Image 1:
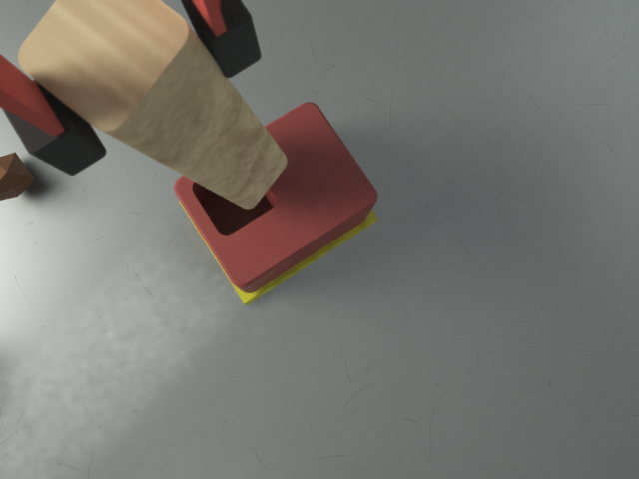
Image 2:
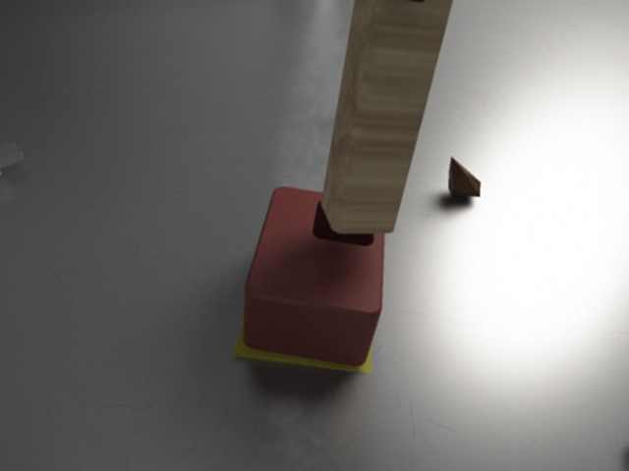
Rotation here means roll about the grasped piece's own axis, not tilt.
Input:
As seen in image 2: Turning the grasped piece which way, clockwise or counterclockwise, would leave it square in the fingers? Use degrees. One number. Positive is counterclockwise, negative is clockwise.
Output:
-18

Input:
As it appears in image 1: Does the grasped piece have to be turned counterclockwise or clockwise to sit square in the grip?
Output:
clockwise

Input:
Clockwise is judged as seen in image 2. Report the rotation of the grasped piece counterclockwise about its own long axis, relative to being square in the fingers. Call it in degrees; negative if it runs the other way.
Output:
18

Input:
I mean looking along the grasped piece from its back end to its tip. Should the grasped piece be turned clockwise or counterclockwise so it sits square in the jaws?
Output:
clockwise
